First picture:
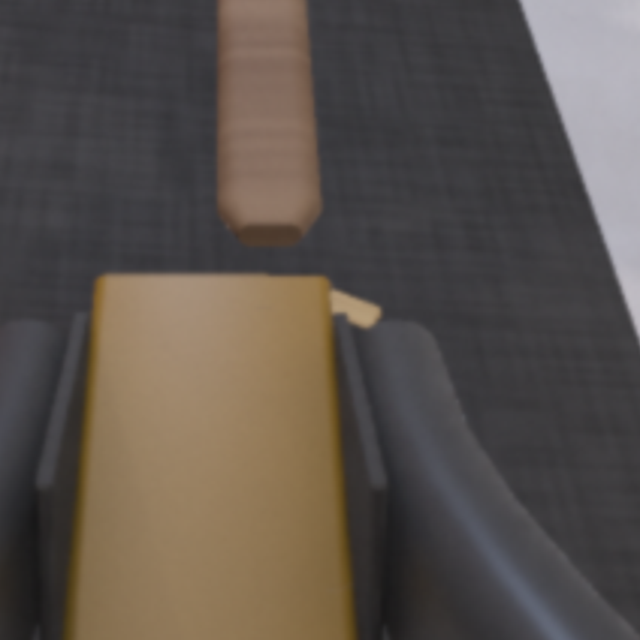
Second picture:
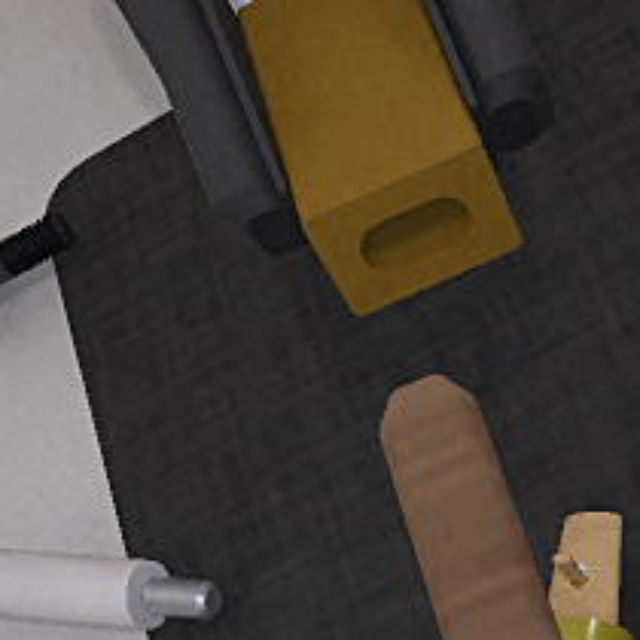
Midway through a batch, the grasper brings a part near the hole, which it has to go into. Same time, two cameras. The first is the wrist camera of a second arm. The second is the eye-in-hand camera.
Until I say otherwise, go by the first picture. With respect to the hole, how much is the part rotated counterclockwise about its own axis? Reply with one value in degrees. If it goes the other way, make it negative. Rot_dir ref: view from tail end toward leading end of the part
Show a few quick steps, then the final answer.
Across its leading end, its midline runs from (237, 235) to (302, 234)
Matched to the hole, that would run from (237, 235) to (302, 235)
So it's rolled about 1° clockwise
Final answer: -1

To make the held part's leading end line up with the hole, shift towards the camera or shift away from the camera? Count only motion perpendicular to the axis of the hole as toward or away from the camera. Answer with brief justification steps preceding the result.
The first picture: leading end at (270, 235), hole at (212, 335)
The second picture: leading end at (418, 391), hole at (416, 234)
Let g be the gap along the axis, d the offset away from the first picture's camera, and s the offset to the right in the first picture
s ≈ 5.4 mm
In the first picture it looks 9.8 mm out along the axis: 0.72 g - 0.69 d + 0.02 s = 9.8
In the second picture it looks 14.3 mm out along the axis: 0.67 g + 0.74 d + 0.06 s = 14.3
Solving: g = 16.9 mm, d = 3.6 mm
Final answer: Towards
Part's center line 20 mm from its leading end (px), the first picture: (265, 110)
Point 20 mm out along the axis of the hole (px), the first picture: (213, 187)
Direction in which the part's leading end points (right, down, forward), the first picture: [-0.01, 0.62, -0.78]
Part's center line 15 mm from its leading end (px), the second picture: (456, 502)
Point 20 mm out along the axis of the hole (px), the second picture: (465, 370)
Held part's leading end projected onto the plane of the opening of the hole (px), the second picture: (380, 278)
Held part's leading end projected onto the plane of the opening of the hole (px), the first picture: (274, 362)

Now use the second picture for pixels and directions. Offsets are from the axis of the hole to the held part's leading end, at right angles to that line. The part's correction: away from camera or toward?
Toward the camera.
